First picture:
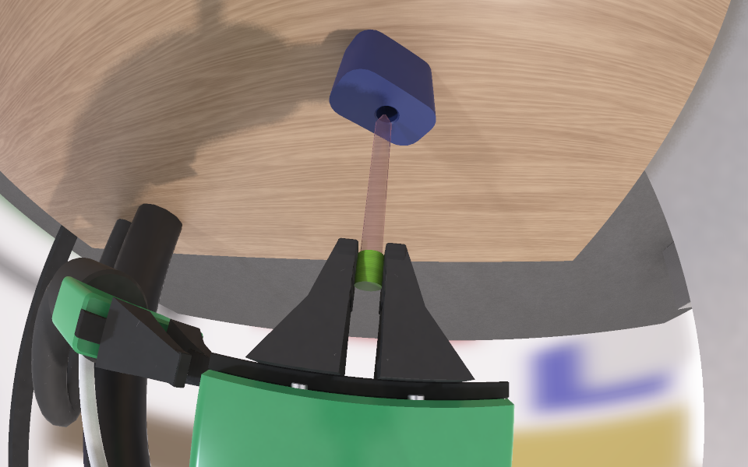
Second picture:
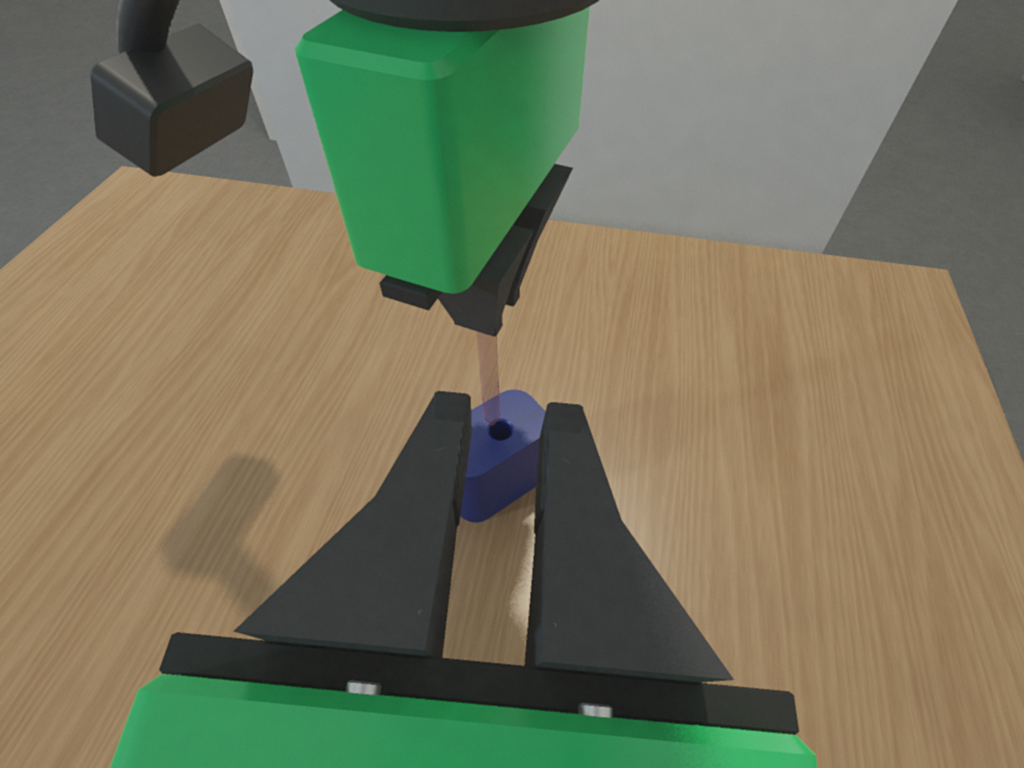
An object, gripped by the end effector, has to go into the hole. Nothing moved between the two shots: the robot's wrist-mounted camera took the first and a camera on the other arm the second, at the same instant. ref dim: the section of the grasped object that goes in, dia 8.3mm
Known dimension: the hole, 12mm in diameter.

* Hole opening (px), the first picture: (386, 115)
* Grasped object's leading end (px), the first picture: (384, 115)
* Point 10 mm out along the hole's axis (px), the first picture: (385, 126)
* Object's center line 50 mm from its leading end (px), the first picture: (377, 188)
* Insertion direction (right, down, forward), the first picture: [0.08, -0.86, 0.50]
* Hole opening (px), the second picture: (500, 429)
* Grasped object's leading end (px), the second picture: (492, 423)
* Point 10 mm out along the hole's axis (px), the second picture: (500, 418)
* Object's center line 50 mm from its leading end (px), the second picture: (488, 358)
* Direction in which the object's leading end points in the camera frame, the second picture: [0.01, 0.62, 0.79]
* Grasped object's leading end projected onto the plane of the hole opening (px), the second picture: (492, 429)
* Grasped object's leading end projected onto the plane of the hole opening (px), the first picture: (385, 110)

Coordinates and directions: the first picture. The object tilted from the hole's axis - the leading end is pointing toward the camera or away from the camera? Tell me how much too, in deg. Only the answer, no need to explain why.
0°

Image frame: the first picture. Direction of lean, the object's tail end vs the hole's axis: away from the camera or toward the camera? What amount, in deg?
0°

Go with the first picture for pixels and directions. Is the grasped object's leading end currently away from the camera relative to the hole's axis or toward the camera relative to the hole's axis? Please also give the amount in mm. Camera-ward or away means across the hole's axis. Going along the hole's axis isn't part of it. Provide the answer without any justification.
Toward, 3.7 mm

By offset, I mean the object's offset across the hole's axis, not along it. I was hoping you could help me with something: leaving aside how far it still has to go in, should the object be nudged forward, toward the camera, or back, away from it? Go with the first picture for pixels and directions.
back

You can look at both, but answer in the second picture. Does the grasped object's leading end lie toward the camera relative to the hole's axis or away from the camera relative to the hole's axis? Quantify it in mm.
Away, 0.4 mm
